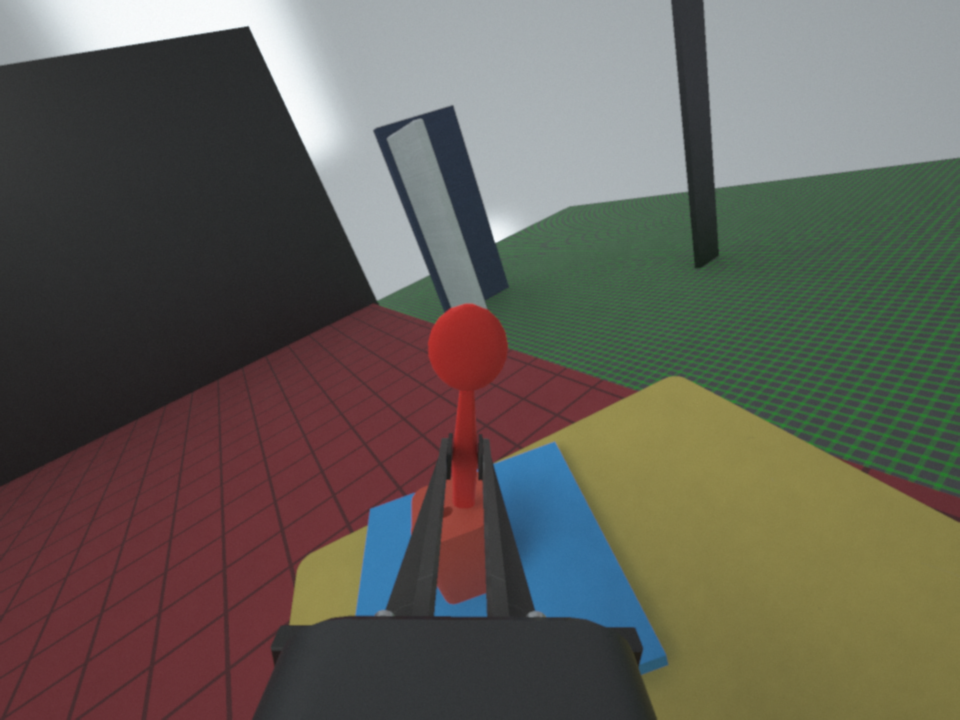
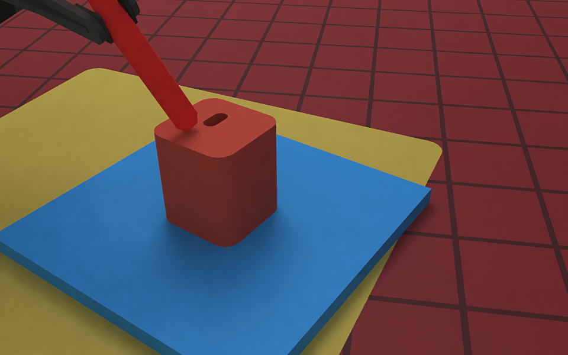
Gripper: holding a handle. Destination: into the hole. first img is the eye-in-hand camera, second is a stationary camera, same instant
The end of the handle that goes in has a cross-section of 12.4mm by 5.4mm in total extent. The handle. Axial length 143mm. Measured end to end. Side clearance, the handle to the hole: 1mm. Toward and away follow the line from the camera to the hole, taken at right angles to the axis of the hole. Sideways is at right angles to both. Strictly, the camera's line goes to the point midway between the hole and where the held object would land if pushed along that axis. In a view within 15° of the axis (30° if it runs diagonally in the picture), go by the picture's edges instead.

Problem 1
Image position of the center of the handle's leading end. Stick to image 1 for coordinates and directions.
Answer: (463, 505)
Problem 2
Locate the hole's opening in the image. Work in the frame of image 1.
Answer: (441, 513)
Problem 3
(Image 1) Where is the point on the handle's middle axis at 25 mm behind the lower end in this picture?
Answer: (464, 484)
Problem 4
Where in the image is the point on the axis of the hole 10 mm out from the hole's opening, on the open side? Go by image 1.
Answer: (434, 501)
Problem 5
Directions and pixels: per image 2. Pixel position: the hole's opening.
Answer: (215, 119)
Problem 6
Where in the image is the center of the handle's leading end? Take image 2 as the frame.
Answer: (191, 126)
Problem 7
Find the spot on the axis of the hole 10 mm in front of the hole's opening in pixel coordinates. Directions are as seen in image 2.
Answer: (214, 100)
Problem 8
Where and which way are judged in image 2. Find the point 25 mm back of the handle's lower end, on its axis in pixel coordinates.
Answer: (161, 83)
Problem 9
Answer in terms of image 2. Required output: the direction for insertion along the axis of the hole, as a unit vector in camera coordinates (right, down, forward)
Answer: [0.01, 0.83, 0.56]
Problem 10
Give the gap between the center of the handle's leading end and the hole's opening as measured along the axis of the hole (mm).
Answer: 2.0
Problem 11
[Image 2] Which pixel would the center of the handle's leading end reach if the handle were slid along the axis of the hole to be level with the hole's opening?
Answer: (191, 130)
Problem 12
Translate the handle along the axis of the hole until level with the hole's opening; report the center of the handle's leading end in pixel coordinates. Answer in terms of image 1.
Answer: (464, 508)
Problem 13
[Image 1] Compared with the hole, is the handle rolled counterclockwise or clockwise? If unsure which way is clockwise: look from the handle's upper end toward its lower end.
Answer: Clockwise
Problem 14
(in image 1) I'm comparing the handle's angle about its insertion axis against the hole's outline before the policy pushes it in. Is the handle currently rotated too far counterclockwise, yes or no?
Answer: No.
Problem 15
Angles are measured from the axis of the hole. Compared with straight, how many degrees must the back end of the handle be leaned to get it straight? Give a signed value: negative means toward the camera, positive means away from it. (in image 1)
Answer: +25°
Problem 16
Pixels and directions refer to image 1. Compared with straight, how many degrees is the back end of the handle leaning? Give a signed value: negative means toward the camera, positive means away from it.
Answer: -25°
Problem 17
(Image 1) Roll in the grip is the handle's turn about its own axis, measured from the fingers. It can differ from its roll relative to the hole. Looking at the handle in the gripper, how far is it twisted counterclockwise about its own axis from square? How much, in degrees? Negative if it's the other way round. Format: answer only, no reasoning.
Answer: 0
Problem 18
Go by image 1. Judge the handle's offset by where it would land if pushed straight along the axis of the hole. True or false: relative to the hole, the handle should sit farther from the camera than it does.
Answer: True
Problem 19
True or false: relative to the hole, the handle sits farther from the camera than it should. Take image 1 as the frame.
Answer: False
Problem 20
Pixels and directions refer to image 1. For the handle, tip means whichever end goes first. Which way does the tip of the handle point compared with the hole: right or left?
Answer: Left
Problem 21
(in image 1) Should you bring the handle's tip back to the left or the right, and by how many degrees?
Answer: The right, 11°
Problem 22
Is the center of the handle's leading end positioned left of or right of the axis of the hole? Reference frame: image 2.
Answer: Left
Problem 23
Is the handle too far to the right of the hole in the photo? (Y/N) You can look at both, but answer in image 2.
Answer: N
